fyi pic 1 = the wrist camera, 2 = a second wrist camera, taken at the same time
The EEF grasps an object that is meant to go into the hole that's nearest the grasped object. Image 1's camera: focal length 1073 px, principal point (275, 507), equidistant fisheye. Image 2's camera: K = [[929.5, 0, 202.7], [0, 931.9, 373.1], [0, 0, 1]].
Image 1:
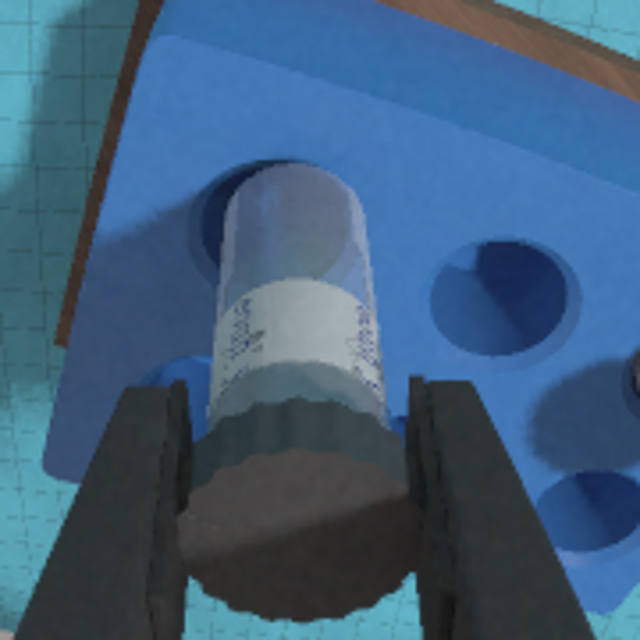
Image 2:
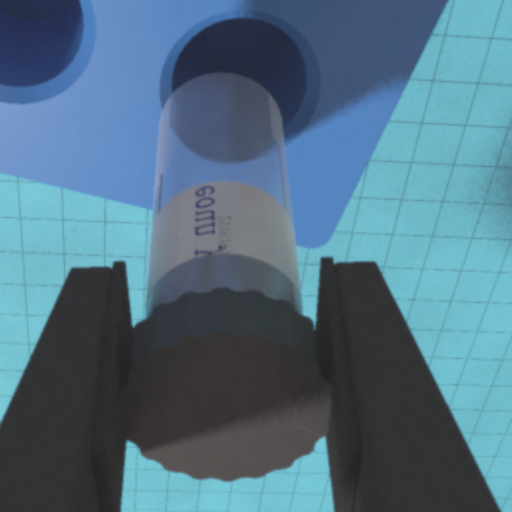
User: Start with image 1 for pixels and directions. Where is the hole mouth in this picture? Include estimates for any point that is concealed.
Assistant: (273, 237)
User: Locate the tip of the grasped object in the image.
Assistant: (294, 222)
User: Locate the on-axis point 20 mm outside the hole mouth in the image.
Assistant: (266, 313)
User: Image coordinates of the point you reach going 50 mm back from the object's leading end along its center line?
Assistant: (299, 451)
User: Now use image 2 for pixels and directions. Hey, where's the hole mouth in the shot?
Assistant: (240, 90)
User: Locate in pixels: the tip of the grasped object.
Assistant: (220, 127)
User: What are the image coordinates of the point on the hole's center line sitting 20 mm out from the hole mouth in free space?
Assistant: (248, 154)
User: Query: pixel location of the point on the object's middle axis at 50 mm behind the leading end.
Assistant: (224, 332)
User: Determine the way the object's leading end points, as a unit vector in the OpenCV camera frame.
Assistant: [0.00, -0.70, 0.71]
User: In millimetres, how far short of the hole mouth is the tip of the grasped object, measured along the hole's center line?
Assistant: 3.4 mm
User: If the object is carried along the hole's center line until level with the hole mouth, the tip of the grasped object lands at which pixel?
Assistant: (219, 117)
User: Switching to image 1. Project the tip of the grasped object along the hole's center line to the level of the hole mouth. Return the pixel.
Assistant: (295, 210)
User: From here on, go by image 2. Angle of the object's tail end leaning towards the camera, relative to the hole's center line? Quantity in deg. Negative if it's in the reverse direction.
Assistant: -1
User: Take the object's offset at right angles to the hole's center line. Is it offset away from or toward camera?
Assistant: Away
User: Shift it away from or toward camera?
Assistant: Toward
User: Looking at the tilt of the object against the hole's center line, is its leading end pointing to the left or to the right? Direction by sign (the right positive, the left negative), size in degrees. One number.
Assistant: 2
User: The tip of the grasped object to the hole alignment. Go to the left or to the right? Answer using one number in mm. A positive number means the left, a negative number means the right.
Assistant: -3.8
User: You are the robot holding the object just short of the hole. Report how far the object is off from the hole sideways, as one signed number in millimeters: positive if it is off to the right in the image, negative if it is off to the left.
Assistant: -3.8 mm
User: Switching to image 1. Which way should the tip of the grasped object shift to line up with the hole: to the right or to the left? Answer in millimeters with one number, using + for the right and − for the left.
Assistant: -3.0
